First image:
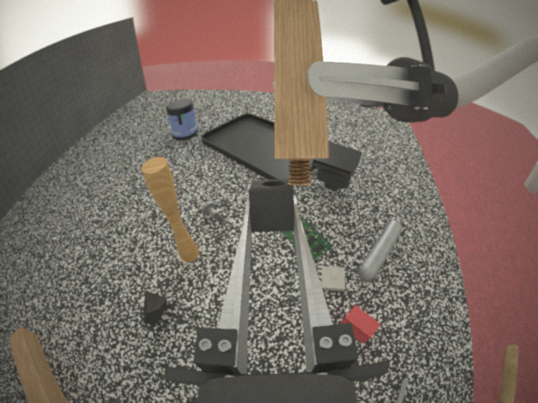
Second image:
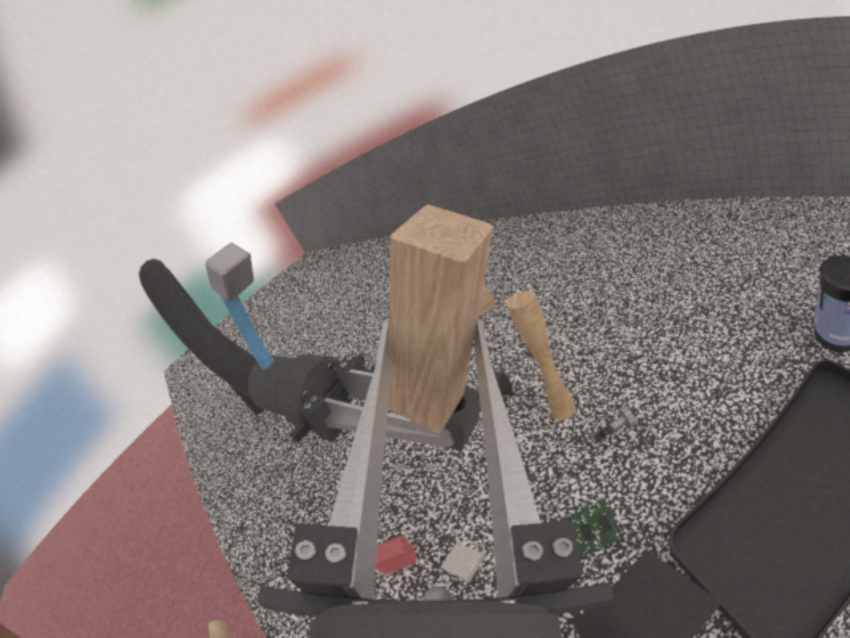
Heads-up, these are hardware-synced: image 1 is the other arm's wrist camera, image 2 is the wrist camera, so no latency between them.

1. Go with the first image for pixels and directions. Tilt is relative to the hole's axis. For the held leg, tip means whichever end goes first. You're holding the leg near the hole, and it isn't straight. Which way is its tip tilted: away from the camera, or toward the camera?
toward
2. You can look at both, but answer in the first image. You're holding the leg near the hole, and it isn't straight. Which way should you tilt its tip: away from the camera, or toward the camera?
away
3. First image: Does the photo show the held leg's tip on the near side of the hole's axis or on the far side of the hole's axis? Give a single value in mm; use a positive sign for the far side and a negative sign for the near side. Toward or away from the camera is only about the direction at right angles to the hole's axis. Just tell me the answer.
-9.0
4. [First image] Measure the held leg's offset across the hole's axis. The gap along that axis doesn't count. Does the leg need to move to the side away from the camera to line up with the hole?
Yes
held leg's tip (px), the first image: (299, 184)
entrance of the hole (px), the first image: (273, 183)
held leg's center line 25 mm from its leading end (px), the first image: (299, 146)
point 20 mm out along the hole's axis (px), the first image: (272, 155)
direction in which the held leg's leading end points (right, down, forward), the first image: [0.02, 0.98, 0.21]
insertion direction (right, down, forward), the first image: [0.04, 0.95, 0.31]
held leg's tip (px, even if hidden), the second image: (424, 416)
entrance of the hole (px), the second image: (452, 402)
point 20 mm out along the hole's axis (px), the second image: (453, 381)
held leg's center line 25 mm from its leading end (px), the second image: (427, 392)
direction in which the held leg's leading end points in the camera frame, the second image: [-0.05, 0.71, 0.70]
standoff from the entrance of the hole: 1.4 mm
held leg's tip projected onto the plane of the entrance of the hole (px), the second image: (425, 417)
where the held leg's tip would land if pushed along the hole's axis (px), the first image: (299, 186)
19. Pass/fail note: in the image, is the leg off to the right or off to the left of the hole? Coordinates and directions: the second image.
Off to the left
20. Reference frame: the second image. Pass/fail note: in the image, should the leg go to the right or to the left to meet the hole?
To the right
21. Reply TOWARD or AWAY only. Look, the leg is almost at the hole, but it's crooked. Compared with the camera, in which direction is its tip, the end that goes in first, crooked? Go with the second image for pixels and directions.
AWAY
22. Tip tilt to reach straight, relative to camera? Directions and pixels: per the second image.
3.8° toward the camera.
